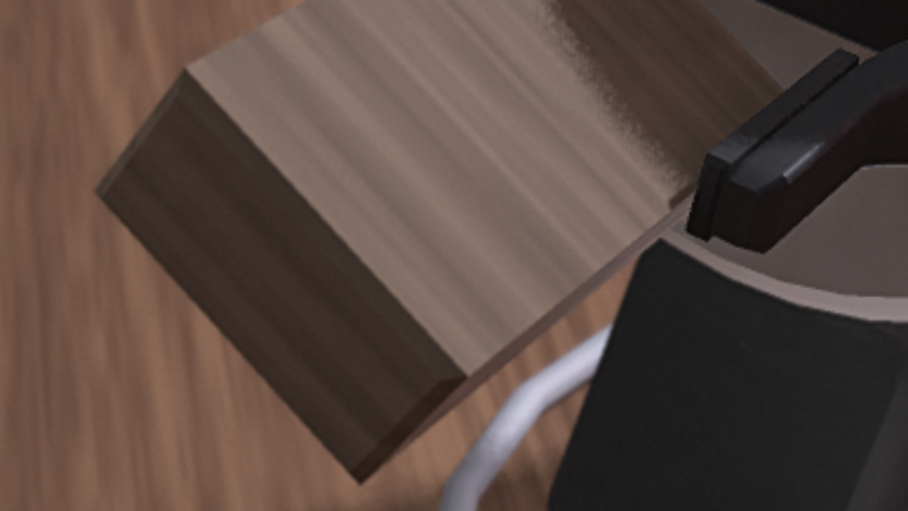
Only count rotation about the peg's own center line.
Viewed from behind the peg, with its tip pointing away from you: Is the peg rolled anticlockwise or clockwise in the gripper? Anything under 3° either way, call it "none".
Anticlockwise
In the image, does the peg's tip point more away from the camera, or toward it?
Toward
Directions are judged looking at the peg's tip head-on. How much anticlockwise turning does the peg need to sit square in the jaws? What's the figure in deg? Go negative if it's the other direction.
+25
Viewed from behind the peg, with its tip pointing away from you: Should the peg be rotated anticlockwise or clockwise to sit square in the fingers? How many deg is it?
25° clockwise
